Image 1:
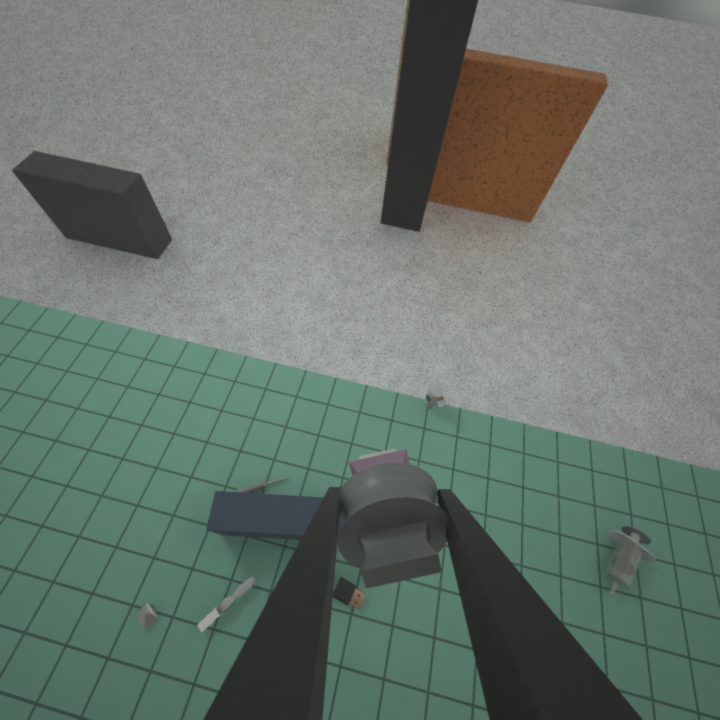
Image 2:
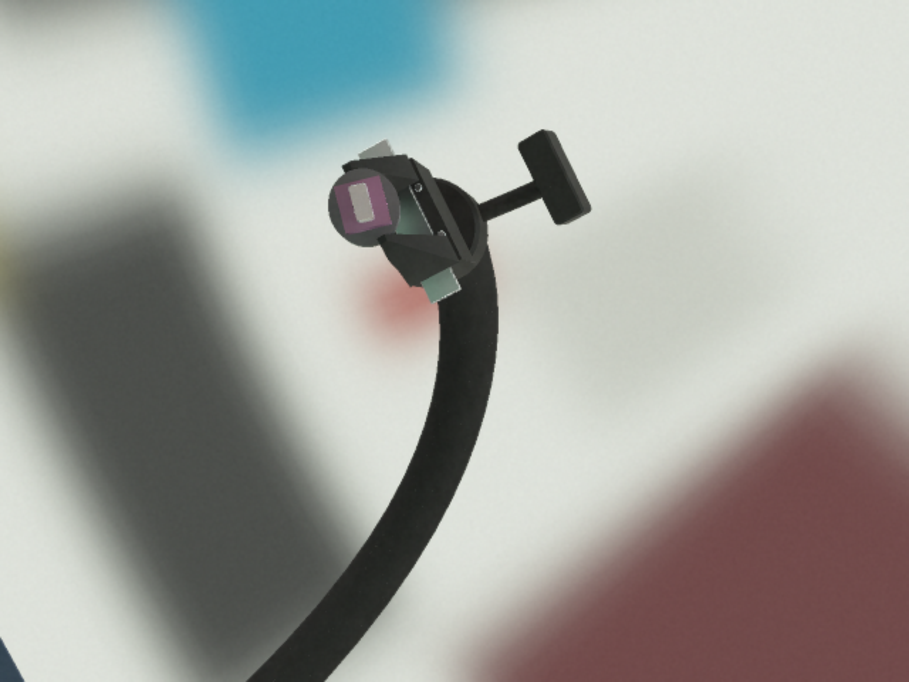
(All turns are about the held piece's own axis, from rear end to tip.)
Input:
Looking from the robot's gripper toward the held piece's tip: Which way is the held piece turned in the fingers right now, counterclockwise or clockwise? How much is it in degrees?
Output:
12° counterclockwise
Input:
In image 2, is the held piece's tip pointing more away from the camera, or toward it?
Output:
toward
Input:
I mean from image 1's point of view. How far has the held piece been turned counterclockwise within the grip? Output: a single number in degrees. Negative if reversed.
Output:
12
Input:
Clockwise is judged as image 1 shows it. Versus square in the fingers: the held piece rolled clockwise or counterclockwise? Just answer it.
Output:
counterclockwise
